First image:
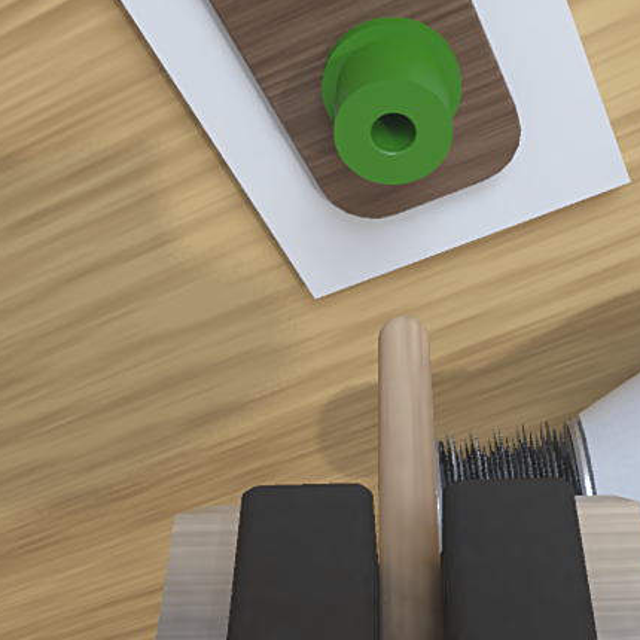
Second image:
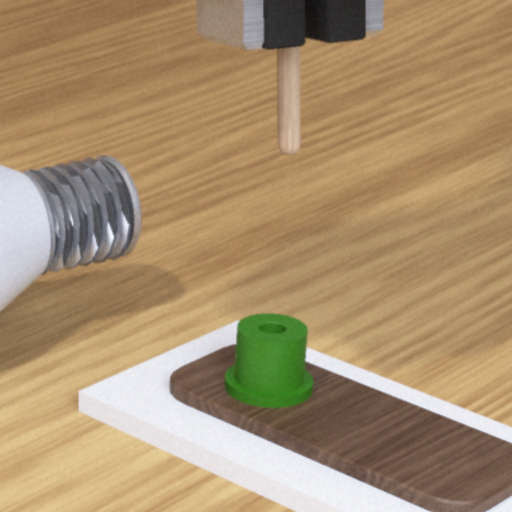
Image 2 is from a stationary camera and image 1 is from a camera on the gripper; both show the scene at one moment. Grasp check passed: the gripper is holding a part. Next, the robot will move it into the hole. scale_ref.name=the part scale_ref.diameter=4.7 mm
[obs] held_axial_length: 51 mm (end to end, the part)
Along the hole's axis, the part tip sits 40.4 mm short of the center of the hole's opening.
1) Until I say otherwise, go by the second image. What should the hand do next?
Tilt the part's back end 4.1° right and 8.1° to the near side, pivoting on its leading end. Shift the part 1.1 mm left and 2.5 mm to the far side. Then push it straight in.

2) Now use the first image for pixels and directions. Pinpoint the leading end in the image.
[403, 322]

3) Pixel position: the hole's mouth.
[393, 133]

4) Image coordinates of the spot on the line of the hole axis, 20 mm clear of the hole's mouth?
[396, 222]

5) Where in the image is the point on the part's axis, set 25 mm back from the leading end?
[409, 572]

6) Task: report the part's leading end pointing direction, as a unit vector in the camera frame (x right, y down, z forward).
[-0.02, -0.73, 0.68]

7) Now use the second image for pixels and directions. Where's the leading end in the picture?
[289, 155]

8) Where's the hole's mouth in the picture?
[272, 327]

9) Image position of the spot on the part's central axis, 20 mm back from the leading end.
[288, 58]

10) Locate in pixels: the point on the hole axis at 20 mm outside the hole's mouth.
[278, 242]

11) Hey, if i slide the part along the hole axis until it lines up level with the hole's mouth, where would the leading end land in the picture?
[277, 333]

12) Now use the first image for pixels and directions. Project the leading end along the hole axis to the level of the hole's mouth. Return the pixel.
[395, 114]
